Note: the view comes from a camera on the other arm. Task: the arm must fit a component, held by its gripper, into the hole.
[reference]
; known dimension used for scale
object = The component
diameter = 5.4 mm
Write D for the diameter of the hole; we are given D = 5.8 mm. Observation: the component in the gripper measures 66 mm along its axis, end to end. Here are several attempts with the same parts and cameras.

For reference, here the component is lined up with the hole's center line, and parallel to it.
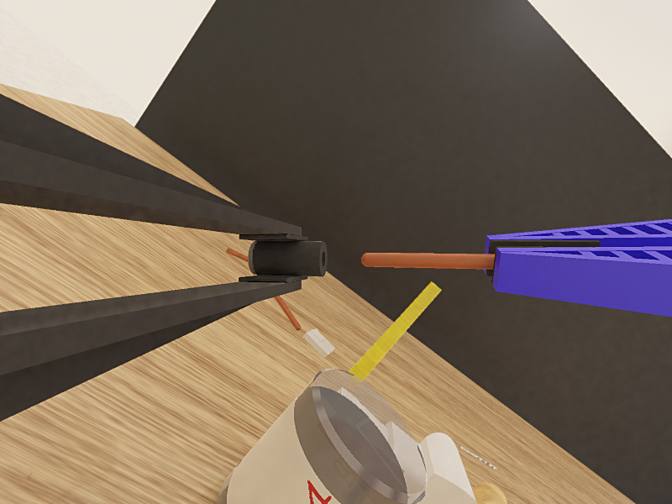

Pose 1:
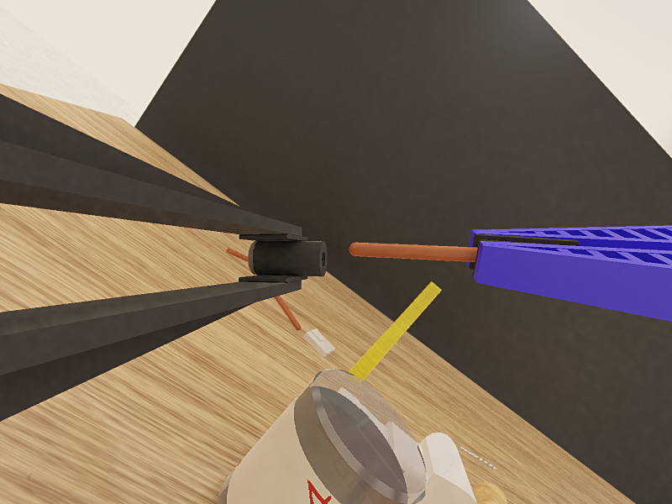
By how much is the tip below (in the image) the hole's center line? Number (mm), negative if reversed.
-4.0
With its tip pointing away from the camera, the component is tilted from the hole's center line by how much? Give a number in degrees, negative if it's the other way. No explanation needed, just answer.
-1
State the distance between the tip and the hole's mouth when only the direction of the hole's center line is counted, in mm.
9.7

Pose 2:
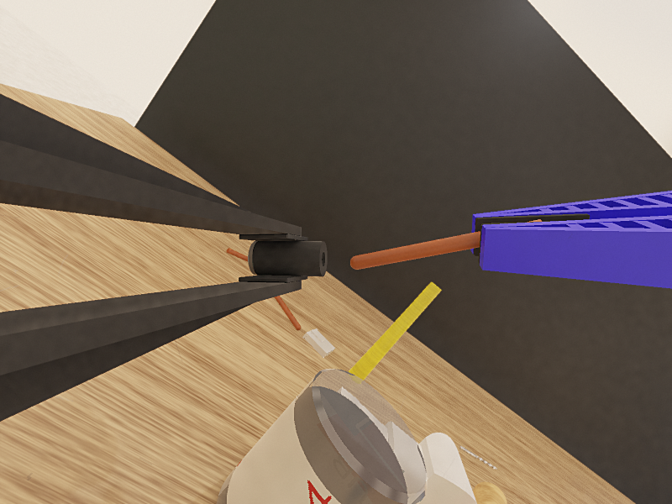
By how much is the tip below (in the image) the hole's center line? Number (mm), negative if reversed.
1.7
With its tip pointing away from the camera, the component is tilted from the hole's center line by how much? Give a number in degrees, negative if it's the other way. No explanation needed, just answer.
9
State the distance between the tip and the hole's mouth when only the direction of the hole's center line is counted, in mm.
10.3

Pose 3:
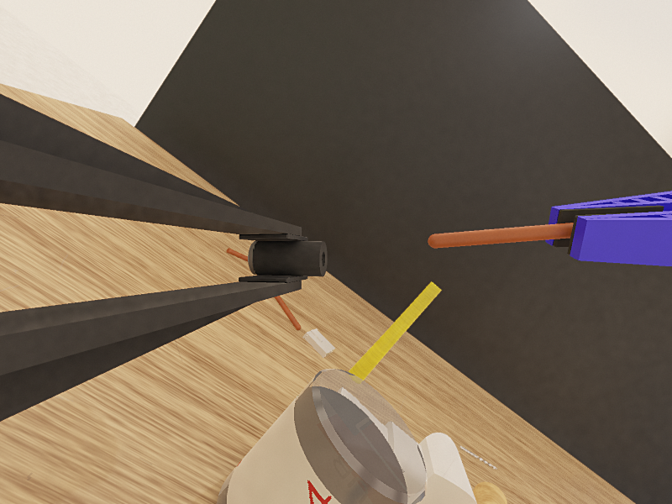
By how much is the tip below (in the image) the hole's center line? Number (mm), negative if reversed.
-7.1
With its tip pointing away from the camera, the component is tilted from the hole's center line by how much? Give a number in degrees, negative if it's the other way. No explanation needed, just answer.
0
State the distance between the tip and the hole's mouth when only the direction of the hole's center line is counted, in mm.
39.6

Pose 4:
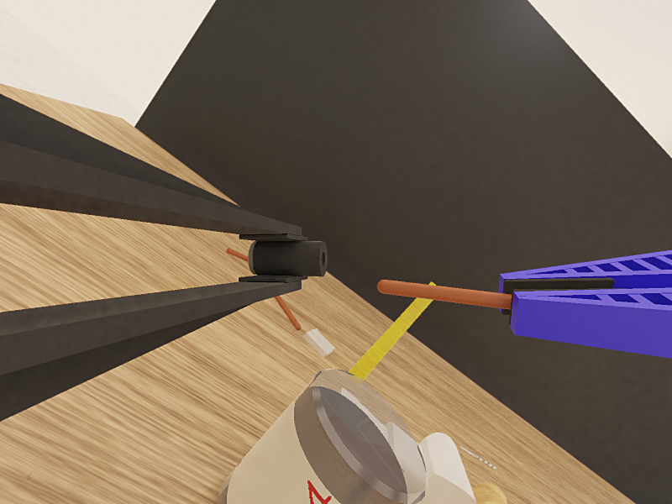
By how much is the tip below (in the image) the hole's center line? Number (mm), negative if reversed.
9.9
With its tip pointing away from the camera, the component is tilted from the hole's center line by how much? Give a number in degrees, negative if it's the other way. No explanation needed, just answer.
1
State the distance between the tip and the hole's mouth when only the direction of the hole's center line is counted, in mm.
20.7

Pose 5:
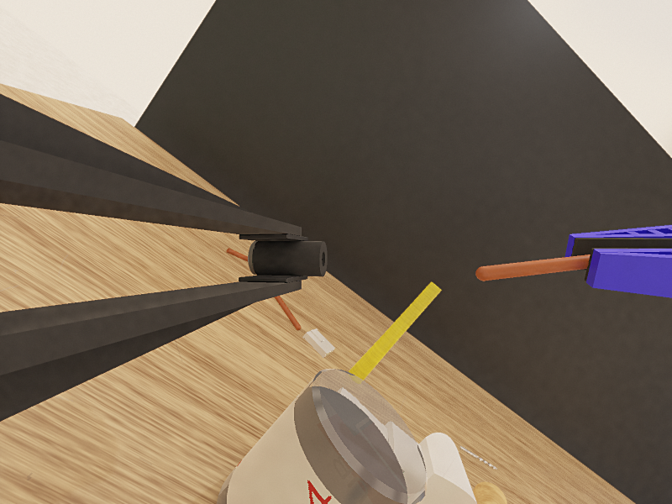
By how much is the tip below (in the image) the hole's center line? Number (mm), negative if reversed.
4.7
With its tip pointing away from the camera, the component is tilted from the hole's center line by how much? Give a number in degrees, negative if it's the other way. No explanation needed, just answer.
-19
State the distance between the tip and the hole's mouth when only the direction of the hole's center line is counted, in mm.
57.4

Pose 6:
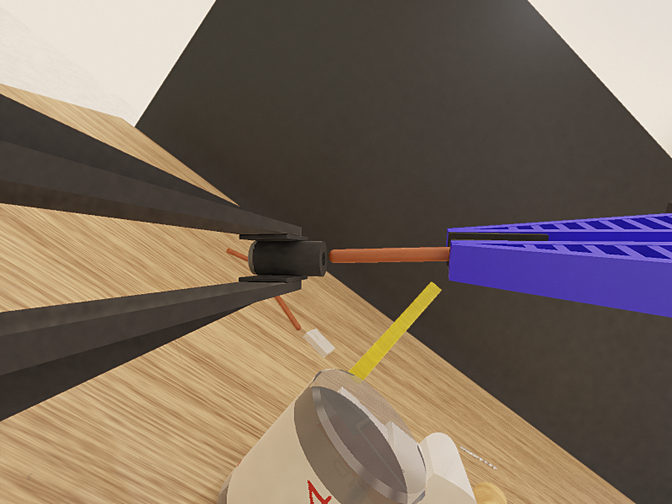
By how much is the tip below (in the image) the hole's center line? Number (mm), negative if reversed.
-1.0
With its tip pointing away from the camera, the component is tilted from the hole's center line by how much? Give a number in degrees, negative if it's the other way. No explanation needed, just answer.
-5
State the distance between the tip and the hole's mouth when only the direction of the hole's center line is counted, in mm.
1.4

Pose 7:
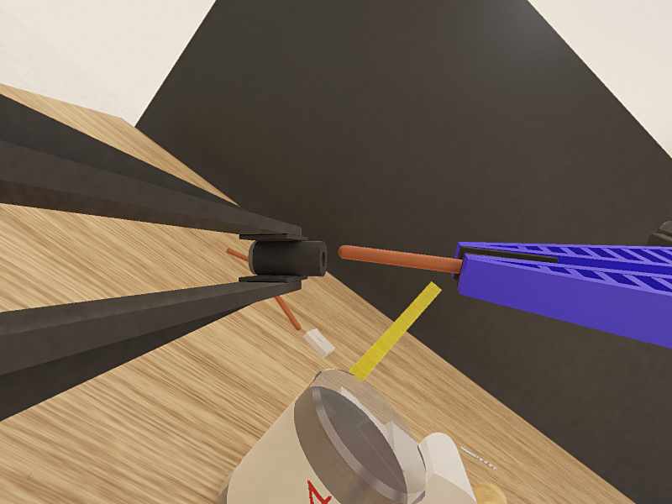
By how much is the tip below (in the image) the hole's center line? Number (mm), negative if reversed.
-3.2
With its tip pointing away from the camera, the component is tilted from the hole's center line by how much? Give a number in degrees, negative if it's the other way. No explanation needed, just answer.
-3
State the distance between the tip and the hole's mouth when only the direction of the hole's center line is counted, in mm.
5.3
